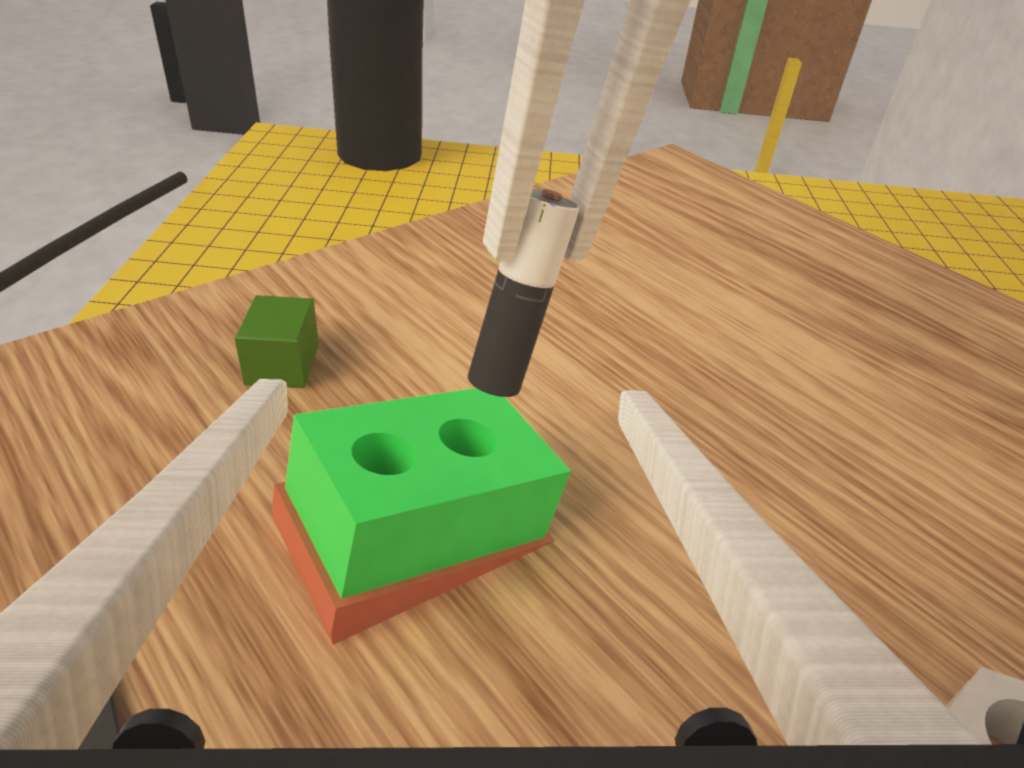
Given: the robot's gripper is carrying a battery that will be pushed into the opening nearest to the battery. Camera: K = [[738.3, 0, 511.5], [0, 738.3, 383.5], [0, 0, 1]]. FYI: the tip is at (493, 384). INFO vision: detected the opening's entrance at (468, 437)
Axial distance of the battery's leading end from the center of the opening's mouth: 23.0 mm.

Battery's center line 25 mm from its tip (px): (520, 296)
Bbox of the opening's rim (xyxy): [438, 418, 497, 456]
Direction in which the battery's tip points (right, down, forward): [-0.28, 0.87, 0.41]
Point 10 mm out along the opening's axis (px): (476, 409)
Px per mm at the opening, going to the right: 3.5
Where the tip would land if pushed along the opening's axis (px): (473, 451)
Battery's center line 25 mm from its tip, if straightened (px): (518, 300)
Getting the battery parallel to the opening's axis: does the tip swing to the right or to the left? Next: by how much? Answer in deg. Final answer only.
Right, 1 deg
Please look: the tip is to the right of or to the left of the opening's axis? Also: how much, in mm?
Right, 3 mm
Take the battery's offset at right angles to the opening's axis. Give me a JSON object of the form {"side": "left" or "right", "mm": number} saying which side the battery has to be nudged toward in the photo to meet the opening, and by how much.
{"side": "left", "mm": 3}
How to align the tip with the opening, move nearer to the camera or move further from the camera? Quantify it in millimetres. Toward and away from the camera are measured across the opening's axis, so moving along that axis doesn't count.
Further, 6 mm
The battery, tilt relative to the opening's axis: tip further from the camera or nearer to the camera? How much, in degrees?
Nearer, 8 deg
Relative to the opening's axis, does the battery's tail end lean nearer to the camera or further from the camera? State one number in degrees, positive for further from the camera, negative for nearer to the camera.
8
